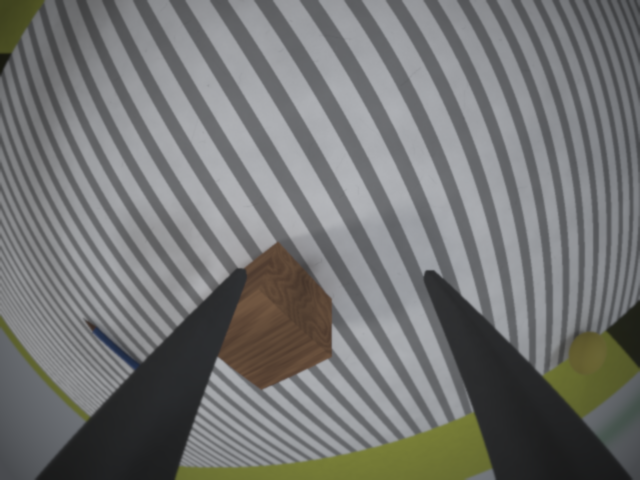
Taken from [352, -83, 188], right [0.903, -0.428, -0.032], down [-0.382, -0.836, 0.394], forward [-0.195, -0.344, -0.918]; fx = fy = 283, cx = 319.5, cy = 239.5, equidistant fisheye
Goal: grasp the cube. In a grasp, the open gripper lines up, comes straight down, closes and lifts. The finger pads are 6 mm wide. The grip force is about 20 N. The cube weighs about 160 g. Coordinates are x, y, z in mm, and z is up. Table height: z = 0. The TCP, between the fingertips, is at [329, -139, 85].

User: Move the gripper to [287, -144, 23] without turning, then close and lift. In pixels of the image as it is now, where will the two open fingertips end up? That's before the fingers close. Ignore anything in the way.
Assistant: [223, 255] and [337, 257]

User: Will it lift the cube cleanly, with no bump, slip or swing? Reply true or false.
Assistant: false

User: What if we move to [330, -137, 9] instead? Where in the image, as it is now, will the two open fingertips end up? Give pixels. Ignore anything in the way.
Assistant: [275, 213] and [390, 214]

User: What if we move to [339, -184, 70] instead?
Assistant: [313, 320] and [449, 317]

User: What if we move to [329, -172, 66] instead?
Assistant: [287, 303] and [428, 302]

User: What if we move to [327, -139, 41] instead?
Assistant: [263, 236] and [397, 237]

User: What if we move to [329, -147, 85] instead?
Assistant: [255, 287] and [427, 288]

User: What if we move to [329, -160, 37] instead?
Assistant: [284, 261] and [409, 262]

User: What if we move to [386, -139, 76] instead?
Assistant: [367, 215] and [518, 220]

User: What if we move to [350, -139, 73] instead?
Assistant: [291, 244] and [455, 245]
